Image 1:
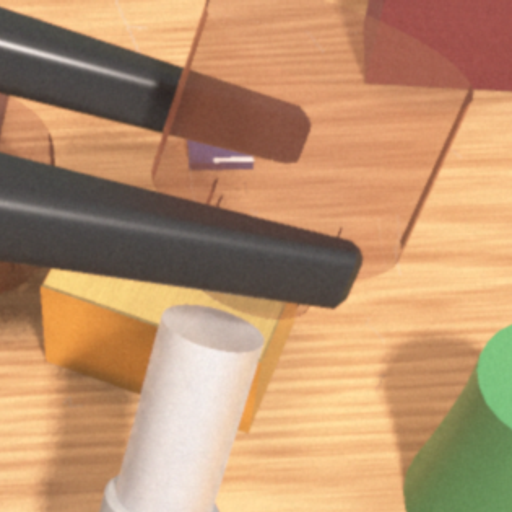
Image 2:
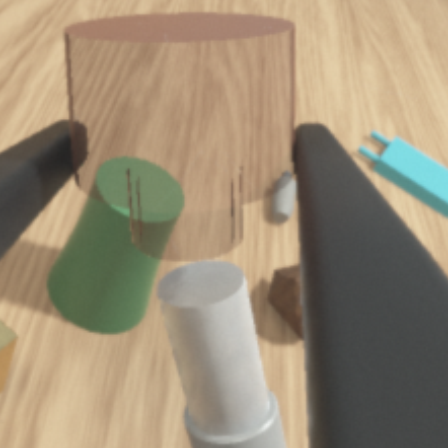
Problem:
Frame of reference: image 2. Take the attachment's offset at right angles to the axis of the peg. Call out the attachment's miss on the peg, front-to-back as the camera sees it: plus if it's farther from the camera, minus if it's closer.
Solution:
+4.6 mm
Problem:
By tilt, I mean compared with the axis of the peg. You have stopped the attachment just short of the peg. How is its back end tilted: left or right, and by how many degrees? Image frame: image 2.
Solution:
Right, 8°
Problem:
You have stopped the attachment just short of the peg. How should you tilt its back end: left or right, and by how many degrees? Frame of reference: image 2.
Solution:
Left, 8°
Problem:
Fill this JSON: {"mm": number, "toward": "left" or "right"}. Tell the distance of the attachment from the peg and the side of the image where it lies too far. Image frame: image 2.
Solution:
{"mm": 0.7, "toward": "left"}
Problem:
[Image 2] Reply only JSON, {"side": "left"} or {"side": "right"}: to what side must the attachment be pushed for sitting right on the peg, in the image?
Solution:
{"side": "right"}
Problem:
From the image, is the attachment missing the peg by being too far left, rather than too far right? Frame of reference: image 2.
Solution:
Yes
